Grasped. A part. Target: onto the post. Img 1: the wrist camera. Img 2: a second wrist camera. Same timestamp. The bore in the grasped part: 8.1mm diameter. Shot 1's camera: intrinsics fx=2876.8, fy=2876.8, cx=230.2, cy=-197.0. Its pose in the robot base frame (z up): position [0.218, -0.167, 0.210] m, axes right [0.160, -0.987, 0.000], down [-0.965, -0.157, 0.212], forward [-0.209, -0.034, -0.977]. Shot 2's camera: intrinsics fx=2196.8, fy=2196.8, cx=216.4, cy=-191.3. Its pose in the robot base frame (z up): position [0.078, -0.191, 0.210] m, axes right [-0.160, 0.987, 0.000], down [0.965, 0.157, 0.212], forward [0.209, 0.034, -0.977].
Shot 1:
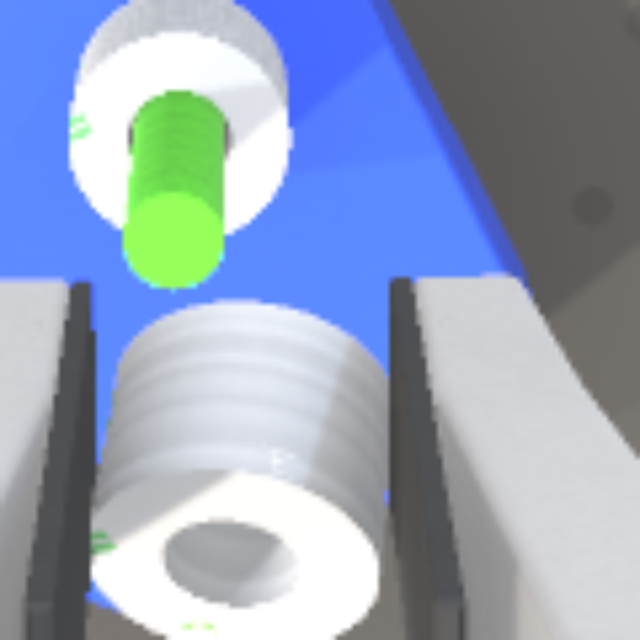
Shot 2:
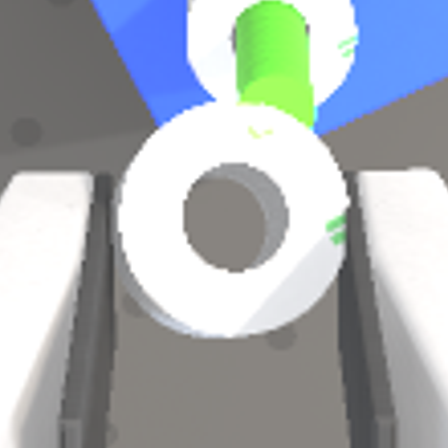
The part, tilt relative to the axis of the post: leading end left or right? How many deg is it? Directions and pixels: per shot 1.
6.2 degrees right

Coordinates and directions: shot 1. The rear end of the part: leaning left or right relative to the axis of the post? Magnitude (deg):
6.2 degrees left

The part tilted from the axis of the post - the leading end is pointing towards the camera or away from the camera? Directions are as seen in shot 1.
towards

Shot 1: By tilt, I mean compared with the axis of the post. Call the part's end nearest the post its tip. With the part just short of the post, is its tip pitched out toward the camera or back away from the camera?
Out toward the camera

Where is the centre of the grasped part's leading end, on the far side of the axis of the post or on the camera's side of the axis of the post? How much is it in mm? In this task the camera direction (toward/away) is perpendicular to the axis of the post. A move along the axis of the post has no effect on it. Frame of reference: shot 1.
0 mm
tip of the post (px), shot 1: [173, 241]
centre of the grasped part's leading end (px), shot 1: [255, 392]
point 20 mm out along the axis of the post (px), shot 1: [167, 355]
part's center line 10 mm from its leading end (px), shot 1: [236, 526]
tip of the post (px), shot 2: [276, 112]
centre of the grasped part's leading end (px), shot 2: [216, 227]
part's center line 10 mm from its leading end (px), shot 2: [231, 219]
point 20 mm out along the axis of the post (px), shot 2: [283, 196]
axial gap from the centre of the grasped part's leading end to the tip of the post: 26 mm
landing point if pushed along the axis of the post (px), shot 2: [216, 114]
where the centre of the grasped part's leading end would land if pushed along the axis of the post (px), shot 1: [252, 238]

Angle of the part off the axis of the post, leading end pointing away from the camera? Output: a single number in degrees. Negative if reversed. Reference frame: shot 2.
26.5
